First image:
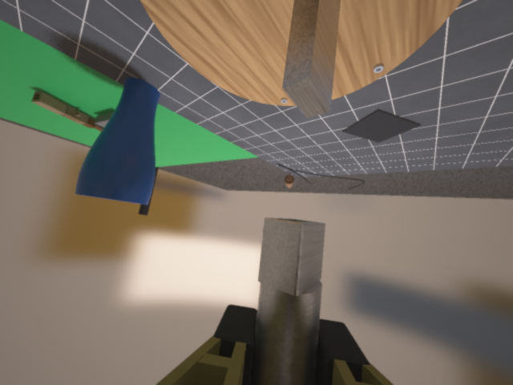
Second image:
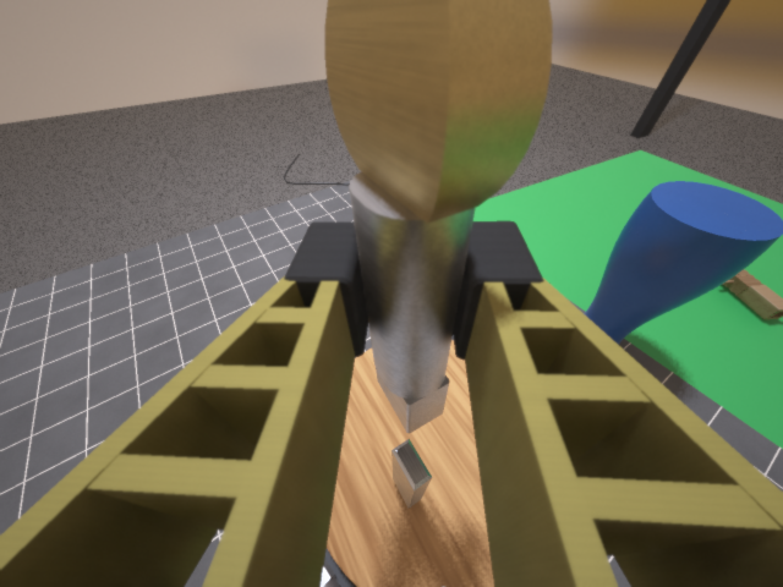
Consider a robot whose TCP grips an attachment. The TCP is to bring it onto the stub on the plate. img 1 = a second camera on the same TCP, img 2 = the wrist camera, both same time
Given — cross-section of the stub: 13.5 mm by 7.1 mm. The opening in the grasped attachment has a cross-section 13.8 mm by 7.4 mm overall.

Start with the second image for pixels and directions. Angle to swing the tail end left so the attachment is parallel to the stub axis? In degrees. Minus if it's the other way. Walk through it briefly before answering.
Leading end at (408, 395)
50 mm back along its center line: (410, 243)
If it were straight, that would be at (420, 259)
The difference has a component of 8.0 px left
At about 6.7 px/mm, that's 8.0 / 6.7 = 1.2 mm
Its tail end leans asin(1.2 / 50) = 1° that way, so its leading end points right
Final answer: -1

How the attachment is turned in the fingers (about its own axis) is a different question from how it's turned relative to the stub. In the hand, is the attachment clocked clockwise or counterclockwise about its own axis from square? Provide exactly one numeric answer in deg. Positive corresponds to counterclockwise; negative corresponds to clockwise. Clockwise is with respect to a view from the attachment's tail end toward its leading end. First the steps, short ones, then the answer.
Across its leading end, its midline runs from (391, 405) to (425, 386)
Square in the fingers, that would run from (388, 394) to (429, 396)
So it's rolled about 32° counterclockwise
Final answer: +32

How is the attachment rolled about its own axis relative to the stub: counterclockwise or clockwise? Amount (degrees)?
3° clockwise

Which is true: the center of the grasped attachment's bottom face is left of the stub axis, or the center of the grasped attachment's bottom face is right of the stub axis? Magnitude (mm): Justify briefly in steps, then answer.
Leading end at (408, 395), stub at (411, 462)
Gap along the axis ≈ 28.9 mm
Pushed straight on, it lands at (406, 428)
Its miss has a component of 4.1 px left
Scale that way ≈ 2.96 px/mm
Offset = 4.1 / 2.96 = 1.4 mm
Final answer: 1.4 mm left

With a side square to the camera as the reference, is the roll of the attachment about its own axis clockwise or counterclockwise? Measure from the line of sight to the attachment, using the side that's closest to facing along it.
Counterclockwise

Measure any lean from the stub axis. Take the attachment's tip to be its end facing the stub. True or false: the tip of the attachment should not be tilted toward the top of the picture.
False

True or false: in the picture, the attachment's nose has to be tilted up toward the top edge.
True

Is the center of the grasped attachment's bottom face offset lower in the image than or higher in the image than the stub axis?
Higher

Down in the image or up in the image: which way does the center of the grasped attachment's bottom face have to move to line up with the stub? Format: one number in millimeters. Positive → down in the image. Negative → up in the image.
+10.6
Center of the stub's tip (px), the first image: (307, 104)
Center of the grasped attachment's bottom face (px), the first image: (296, 220)
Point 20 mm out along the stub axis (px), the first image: (298, 180)
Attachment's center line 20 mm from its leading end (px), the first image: (290, 293)
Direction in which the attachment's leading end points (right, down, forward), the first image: [0.11, -0.99, 0.08]
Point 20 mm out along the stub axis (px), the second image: (414, 446)
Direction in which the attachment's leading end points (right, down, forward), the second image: [0.04, 0.72, 0.70]
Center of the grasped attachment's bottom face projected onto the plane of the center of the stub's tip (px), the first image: (307, 125)

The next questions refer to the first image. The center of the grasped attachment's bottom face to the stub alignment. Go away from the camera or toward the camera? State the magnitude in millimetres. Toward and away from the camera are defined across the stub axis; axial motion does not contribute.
10.6 mm toward

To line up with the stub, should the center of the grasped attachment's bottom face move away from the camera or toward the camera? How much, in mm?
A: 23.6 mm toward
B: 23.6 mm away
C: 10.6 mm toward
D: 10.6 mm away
C

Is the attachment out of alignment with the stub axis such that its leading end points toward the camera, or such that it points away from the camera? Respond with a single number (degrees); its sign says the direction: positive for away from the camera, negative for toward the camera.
-4
